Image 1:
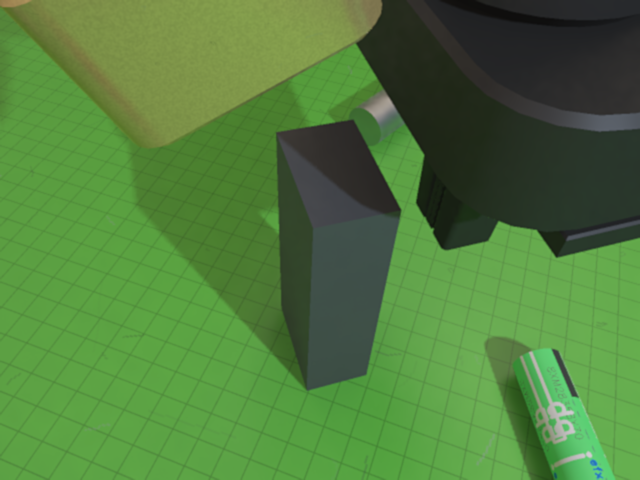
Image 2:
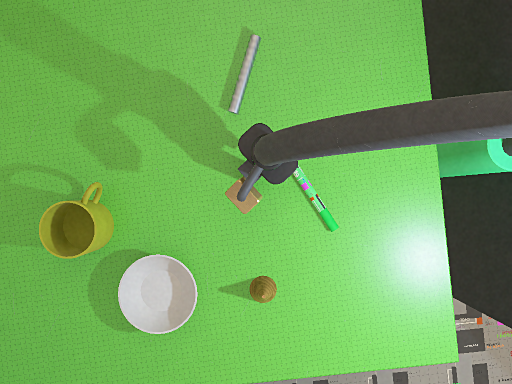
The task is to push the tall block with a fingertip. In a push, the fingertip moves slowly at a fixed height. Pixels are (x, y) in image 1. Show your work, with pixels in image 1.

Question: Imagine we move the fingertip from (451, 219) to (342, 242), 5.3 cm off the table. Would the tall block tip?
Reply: Center of mass: (327, 270)
The push is 5.3 cm up, and the edge of the base is 1.1 cm past the center of mass.
Tipping takes table friction over about 0.2, and most tables have more.
Answer: Yes.
